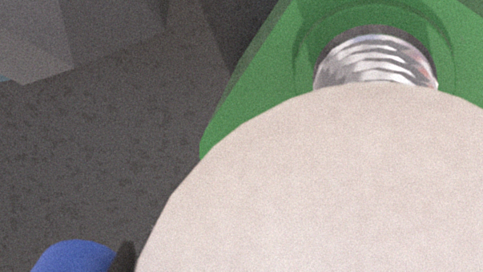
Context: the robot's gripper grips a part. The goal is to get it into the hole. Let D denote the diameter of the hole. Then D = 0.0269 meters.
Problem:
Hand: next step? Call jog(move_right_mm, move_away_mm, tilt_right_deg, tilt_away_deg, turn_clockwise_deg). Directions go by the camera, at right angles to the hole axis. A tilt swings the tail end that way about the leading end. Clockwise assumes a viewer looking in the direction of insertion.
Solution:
jog(-0.1, 0.2, 0, 0, 0)
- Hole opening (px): (375, 82)
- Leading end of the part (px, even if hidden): (375, 86)
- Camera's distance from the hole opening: 12.7 cm
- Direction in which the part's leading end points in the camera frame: [0.00, -0.43, 0.90]
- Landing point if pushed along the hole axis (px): (375, 81)
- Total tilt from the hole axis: 0.3°
